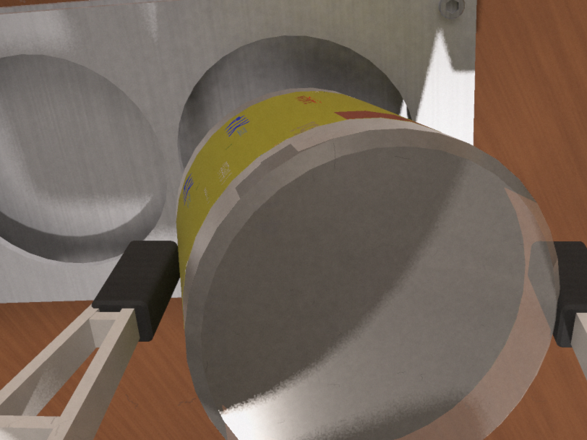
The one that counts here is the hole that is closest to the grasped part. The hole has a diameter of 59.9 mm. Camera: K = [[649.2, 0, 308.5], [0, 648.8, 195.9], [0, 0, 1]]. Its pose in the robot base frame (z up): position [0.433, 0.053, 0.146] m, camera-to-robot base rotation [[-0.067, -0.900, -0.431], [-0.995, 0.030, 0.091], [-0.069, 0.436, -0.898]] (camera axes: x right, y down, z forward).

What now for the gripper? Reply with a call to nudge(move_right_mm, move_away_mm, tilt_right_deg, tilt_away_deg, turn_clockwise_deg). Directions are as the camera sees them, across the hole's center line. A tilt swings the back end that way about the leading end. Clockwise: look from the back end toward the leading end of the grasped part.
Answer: nudge(-3.8, -4.5, -14, 14, 0)

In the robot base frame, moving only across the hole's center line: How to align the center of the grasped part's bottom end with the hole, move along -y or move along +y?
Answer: +y

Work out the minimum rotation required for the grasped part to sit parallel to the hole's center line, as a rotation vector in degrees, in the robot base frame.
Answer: [-17, -10, 0]

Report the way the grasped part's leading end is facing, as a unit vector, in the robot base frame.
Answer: [-0.16, 0.29, -0.94]

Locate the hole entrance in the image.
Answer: [295, 156]

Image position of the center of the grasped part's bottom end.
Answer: [301, 211]

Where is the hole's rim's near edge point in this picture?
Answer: [318, 38]

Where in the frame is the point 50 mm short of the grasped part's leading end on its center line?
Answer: [368, 301]

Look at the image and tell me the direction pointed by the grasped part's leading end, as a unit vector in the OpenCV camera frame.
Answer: [-0.22, -0.25, 0.94]

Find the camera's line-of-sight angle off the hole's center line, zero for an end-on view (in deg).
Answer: 23°

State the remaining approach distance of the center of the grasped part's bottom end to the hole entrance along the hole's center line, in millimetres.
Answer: 20 mm

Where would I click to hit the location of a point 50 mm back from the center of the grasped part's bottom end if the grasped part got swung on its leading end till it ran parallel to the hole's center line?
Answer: [275, 357]

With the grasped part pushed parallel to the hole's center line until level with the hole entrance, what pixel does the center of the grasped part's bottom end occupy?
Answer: [307, 175]

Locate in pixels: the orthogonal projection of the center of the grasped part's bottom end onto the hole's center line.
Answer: [288, 190]
